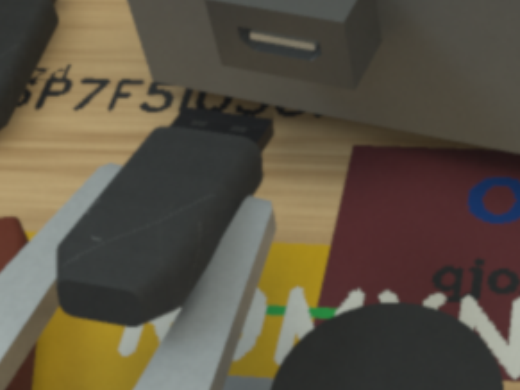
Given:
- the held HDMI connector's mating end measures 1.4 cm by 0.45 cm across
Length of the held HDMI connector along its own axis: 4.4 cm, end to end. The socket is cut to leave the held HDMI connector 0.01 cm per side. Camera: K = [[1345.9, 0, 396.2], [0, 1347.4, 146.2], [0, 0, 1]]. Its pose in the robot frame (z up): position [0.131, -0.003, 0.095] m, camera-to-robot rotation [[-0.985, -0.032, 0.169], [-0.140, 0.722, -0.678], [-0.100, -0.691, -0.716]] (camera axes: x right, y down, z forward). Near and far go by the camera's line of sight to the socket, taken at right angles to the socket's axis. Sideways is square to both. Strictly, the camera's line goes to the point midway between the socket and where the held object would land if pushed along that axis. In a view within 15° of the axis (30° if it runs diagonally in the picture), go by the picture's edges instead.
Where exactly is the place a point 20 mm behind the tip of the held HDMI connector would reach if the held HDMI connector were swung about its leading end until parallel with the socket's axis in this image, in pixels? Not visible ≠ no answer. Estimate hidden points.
[169, 223]
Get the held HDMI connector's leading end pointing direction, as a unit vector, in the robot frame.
[-0.10, -0.96, -0.27]
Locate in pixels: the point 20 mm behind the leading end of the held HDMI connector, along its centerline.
[177, 196]
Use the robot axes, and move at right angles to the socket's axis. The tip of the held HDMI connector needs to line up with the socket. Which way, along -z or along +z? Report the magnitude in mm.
0 mm
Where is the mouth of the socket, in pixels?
[280, 44]
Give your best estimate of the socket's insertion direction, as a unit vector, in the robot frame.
[-0.22, -0.98, 0.00]
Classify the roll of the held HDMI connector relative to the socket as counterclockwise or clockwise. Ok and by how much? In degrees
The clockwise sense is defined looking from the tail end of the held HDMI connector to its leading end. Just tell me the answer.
1 degree clockwise
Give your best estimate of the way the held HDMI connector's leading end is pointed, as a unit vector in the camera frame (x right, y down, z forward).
[0.26, -0.50, 0.83]
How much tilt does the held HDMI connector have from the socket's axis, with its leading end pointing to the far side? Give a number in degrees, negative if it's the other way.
+17
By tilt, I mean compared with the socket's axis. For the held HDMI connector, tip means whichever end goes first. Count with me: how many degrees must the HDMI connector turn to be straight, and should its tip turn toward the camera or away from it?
17 degrees, toward the camera.
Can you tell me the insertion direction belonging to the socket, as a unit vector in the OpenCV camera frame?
[0.35, -0.70, 0.63]
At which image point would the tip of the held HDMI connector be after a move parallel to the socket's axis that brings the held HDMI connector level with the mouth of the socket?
[279, 44]
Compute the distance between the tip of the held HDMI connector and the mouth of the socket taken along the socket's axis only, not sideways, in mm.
18
